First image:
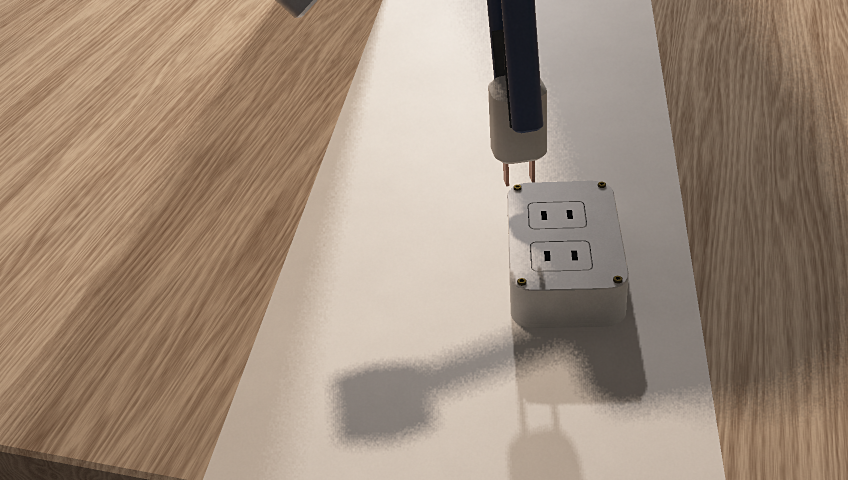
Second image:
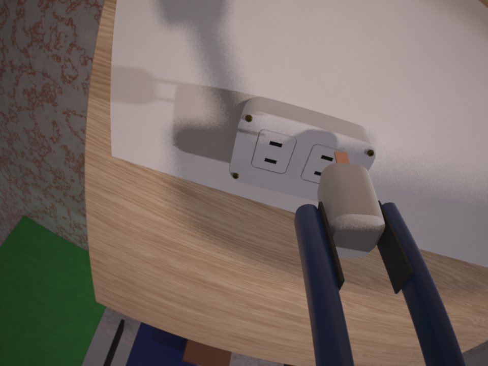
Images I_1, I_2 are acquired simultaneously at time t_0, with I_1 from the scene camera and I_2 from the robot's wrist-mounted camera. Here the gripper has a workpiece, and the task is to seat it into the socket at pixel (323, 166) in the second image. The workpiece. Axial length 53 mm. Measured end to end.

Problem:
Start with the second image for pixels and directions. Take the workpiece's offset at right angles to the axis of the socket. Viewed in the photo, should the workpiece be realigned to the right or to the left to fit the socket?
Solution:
Left
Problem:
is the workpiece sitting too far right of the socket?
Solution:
yes
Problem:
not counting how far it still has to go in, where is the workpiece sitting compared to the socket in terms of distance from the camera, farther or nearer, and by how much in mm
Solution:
nearer, 16.3 mm
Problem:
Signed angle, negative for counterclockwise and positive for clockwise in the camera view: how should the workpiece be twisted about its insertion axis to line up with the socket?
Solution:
11°
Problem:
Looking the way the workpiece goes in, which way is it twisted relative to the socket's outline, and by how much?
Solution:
Counterclockwise, 11°
